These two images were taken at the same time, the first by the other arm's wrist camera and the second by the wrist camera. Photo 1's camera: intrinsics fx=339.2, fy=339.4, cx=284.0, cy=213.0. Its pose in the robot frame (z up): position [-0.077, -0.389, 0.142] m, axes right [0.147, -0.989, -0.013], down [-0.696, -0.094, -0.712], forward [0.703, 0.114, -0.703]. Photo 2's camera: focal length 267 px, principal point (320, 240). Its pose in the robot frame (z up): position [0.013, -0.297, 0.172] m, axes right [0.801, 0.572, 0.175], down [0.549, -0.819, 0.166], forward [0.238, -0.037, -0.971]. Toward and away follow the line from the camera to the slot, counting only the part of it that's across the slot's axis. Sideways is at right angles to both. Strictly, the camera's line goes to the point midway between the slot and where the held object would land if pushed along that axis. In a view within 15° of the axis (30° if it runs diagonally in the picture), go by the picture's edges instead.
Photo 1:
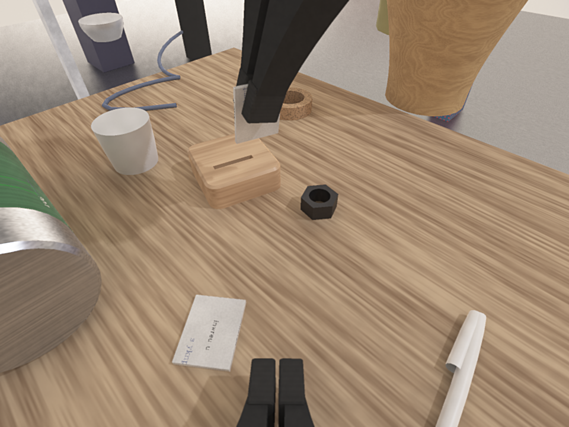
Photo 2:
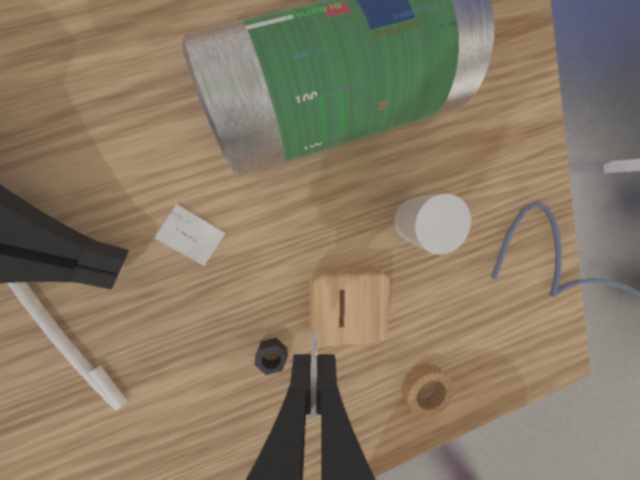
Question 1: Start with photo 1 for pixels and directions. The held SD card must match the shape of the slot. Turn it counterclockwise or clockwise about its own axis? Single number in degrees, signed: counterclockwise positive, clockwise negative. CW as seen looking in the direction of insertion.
0
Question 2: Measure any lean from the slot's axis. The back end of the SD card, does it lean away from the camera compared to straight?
No
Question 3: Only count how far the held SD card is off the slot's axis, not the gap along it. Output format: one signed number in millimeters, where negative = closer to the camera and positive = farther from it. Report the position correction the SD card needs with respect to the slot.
17.7
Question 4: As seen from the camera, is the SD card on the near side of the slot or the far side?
near
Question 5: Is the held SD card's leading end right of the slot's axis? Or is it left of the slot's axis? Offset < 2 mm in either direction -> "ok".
Right
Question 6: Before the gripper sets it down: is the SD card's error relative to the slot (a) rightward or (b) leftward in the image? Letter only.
a
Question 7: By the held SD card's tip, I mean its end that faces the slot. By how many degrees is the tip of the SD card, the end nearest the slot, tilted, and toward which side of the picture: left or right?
4° to the left
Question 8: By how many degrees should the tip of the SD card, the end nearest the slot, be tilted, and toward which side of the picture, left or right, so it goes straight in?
4° to the right
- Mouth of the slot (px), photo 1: (233, 161)
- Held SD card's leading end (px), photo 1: (257, 137)
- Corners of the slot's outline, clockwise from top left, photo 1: (212, 166), (251, 154), (253, 157), (214, 169)
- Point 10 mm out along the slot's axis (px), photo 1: (231, 148)
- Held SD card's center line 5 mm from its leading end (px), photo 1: (257, 130)
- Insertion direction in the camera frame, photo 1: [0.01, 0.71, 0.70]
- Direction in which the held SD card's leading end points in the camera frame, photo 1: [-0.09, 0.60, 0.80]
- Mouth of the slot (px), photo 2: (342, 308)
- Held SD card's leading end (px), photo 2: (315, 348)
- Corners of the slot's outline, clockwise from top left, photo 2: (339, 289), (345, 289), (344, 327), (339, 327)
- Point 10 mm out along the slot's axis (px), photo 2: (346, 315)
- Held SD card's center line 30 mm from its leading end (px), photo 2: (313, 390)
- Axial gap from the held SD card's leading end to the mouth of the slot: 26.8 mm
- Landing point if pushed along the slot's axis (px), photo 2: (308, 324)
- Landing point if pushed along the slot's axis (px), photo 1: (260, 177)
